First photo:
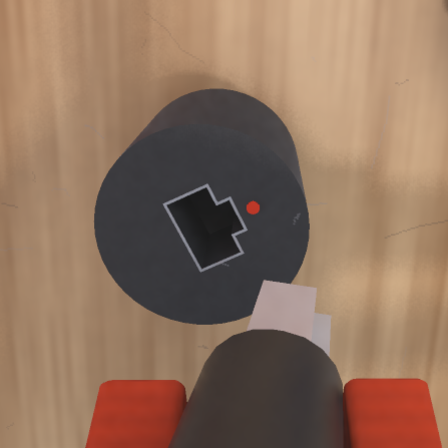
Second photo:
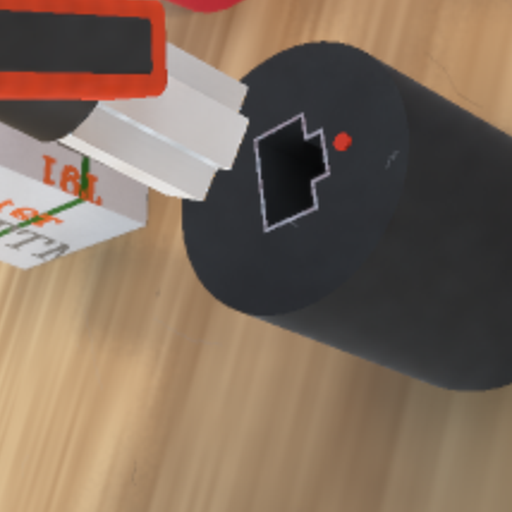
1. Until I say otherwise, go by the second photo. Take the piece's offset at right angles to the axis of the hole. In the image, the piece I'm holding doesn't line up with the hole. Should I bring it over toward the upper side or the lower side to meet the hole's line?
upper
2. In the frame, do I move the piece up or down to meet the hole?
up
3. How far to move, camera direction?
12.8 mm away from the camera.
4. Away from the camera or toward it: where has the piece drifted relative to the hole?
Toward it
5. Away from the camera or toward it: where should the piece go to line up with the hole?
Away from it
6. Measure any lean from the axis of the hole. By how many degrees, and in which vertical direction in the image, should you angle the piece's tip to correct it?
2° up
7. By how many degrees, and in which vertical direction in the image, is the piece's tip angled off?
2° down
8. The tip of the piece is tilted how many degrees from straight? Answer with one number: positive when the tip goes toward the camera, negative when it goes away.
+8°
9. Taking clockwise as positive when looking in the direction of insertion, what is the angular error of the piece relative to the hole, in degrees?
31°
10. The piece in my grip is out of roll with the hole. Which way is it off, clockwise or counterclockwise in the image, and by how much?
Clockwise, by 31°.
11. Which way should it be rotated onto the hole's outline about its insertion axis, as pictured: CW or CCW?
CCW
